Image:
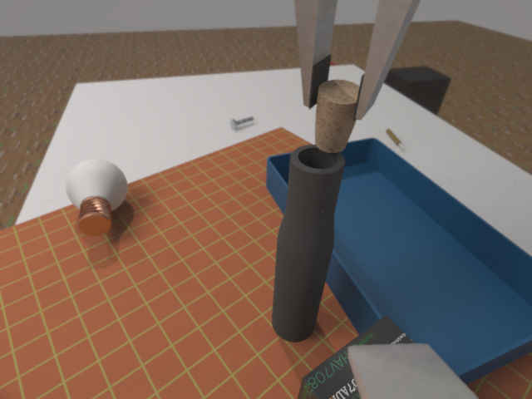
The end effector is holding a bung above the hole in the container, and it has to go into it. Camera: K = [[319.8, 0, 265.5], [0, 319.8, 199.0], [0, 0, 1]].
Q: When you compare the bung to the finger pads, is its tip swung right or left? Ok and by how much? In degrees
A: Left, 5 deg
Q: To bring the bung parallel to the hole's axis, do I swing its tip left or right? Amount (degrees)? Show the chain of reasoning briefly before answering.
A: Tip at (330, 142)
20 mm back along its center line: (338, 106)
If it were straight, that would be at (337, 102)
The difference has a component of 1.1 px right
At about 2.34 px/mm, that's 1.1 / 2.34 = 0.5 mm
Its tail end leans asin(0.5 / 20) = 1° that way, so its tip points left
So: Right, 1 deg
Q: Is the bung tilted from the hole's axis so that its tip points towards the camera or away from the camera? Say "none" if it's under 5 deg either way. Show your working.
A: If it were straight, the bung would be seen about 62° from end-on
It's seen about 52° from end-on
Its tail end leans 62 - 52 = 10° towards the camera, so its tip points away from the camera
So: Away
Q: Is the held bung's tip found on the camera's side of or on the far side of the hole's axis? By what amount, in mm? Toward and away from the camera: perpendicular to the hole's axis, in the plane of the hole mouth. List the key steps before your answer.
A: Tip at (330, 142), hole at (317, 157)
Gap along the axis ≈ 3.5 mm
Pushed straight in, it lands at (329, 149)
Its miss has a component of 10.1 px away from the camera
Scale that way ≈ 1.08 px/mm
Offset = 10.1 / 1.08 = 9.4 mm
So: Far side, 9.4 mm
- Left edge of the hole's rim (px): (298, 155)
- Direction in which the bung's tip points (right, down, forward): [-0.01, 0.65, 0.76]
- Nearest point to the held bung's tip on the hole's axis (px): (318, 151)
